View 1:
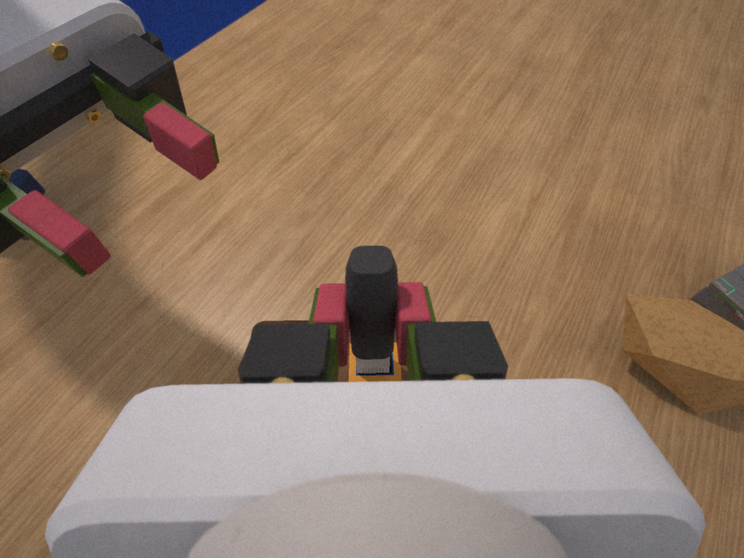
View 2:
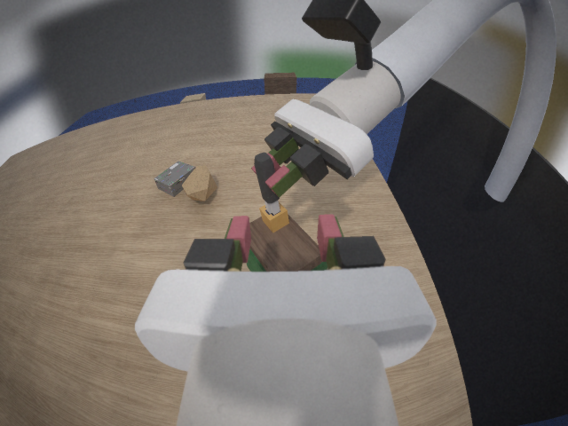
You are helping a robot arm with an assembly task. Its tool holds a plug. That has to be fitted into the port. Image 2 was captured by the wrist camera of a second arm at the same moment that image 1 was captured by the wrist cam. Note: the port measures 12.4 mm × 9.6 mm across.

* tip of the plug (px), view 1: (372, 364)
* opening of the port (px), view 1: (374, 364)
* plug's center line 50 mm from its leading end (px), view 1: (371, 276)
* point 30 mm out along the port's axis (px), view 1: (374, 318)
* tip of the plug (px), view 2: (273, 209)
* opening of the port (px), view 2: (273, 209)
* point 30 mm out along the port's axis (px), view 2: (267, 184)
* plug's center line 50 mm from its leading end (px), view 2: (263, 164)
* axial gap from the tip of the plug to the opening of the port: 0.1 mm
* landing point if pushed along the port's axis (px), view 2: (273, 209)
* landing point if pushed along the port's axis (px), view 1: (372, 365)
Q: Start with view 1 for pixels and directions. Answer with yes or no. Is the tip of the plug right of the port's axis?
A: no
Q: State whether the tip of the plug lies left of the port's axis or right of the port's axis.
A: left
